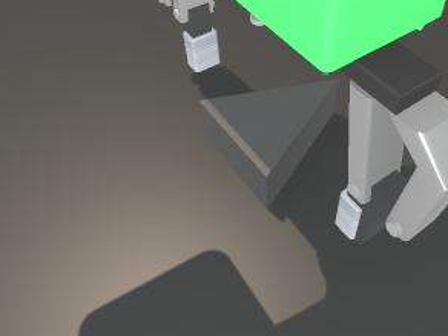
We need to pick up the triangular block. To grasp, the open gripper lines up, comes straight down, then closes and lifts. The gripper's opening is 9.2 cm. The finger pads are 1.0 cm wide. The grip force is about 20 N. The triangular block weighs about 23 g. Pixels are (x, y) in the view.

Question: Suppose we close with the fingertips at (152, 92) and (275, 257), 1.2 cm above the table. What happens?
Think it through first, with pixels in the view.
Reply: Way in: clear.
Between the pads: nothing. They close 0.6 cm to the side of it.
Answer: The fingers miss it, and close on air.
